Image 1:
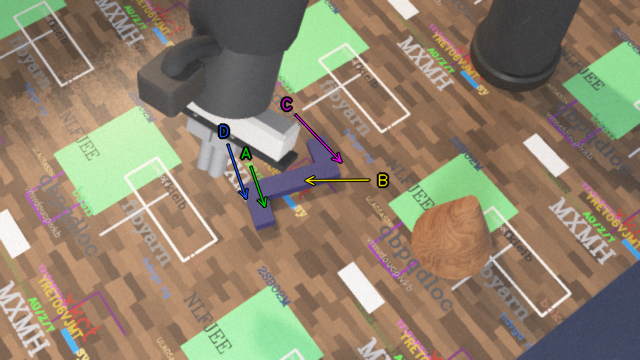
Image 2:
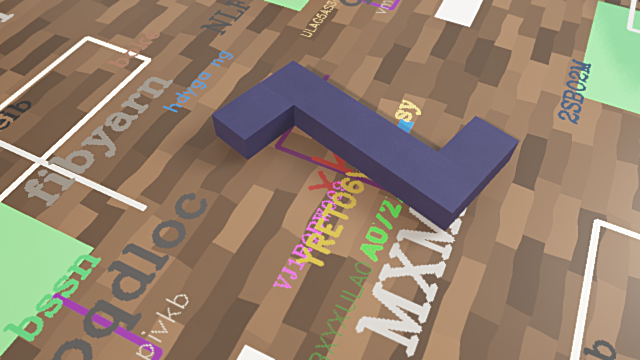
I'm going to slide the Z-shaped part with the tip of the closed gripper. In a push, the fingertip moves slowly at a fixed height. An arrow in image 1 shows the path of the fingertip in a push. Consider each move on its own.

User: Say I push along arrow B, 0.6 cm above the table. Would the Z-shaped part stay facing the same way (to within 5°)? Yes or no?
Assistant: No

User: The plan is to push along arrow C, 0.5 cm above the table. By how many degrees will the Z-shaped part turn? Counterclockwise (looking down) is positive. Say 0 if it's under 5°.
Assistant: -29

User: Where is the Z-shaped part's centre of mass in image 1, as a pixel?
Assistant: (291, 181)
